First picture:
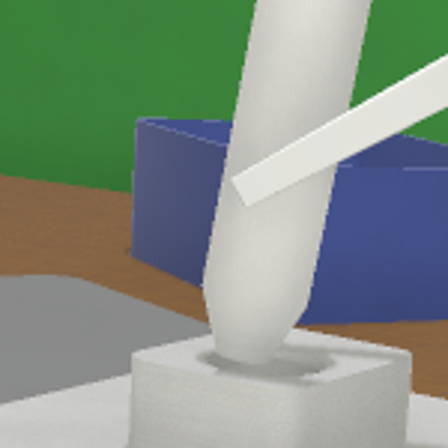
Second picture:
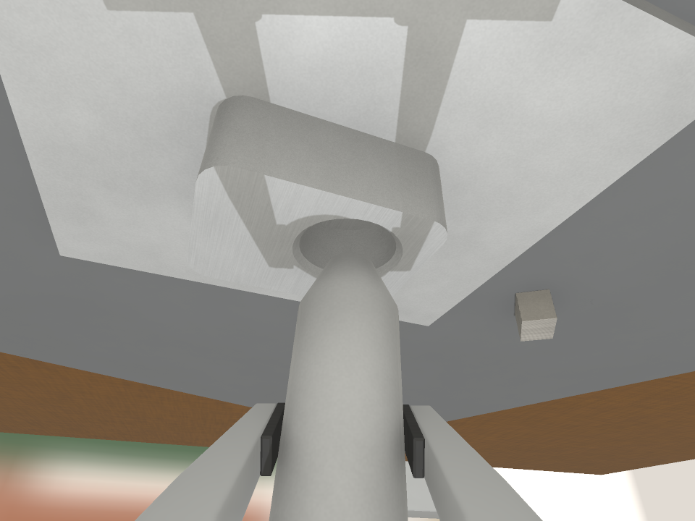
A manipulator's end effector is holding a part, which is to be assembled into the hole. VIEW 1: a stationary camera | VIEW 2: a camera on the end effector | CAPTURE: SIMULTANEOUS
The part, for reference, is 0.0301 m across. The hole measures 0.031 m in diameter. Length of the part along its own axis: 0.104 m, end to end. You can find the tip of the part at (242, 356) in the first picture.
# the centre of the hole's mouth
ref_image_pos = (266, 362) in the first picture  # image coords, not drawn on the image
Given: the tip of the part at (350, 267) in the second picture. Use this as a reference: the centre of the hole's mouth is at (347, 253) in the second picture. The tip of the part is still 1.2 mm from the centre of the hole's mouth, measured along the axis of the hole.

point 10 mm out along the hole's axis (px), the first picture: (268, 327)
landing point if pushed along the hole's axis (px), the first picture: (242, 360)
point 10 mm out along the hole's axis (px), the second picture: (346, 280)
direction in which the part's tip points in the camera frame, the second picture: [0.04, -0.75, 0.66]
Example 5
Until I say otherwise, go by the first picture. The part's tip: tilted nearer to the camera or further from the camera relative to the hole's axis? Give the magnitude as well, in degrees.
further, 1.0°
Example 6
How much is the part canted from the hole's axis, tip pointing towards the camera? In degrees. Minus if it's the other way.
-1.0
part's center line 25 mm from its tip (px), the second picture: (347, 333)
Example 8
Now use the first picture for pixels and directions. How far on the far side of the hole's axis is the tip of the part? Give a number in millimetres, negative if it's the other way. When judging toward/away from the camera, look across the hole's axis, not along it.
+0.6
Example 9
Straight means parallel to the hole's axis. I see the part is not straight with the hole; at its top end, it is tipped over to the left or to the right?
It is tipped to the right.
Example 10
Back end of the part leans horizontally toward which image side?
Right
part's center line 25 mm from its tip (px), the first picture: (259, 271)
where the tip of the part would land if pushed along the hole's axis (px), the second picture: (350, 264)
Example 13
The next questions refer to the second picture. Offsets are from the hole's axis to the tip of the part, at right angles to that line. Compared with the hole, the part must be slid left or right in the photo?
Left
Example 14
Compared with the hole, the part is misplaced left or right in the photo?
Right
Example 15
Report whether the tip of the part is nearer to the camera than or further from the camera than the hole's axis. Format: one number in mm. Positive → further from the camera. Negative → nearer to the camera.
+6.8
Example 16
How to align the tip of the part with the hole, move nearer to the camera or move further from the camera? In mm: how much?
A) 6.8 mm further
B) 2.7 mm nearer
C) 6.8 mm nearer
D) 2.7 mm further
C
